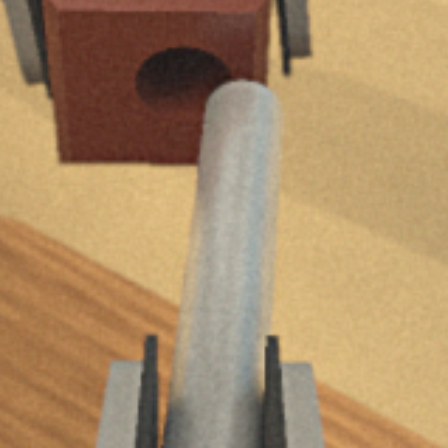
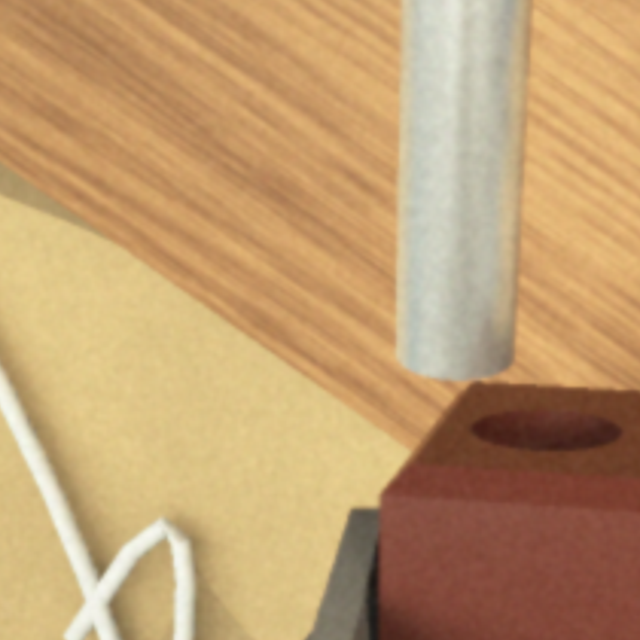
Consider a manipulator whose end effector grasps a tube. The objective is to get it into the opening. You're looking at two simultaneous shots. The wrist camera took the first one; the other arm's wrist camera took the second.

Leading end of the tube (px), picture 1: [244, 114]
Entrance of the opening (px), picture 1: [184, 84]
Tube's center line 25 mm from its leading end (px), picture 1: [231, 246]
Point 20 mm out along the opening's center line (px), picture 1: [180, 208]
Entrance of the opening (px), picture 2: [546, 429]
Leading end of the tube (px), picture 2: [455, 354]
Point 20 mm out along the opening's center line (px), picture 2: [553, 164]
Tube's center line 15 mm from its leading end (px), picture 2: [461, 162]
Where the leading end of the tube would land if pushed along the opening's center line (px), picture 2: [454, 425]
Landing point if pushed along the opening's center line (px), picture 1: [244, 82]

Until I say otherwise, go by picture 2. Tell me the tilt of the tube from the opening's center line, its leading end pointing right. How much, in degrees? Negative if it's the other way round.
-2

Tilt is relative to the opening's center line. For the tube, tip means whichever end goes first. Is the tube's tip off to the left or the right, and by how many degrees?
The left, 2°

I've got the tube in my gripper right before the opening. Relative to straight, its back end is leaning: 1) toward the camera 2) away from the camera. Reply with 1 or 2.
1

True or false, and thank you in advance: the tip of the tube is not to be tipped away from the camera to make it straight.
True

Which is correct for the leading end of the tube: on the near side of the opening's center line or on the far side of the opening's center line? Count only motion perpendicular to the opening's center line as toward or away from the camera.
Far side
